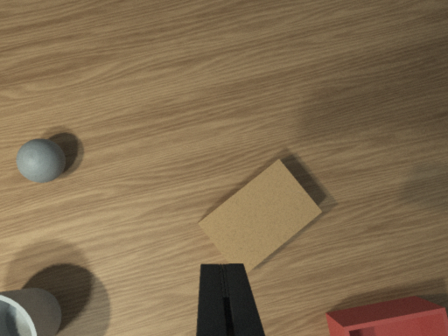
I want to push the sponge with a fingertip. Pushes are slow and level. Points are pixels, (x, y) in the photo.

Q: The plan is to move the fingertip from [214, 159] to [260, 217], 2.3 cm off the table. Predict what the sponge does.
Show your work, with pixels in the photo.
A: In the photo, it goes mostly down.
The center of mass is at [257, 217].
The push's line passes through the center of mass.
Pushing down, through the center of mass, slides it with almost no turn.
Answer: It slides along with almost no turn.
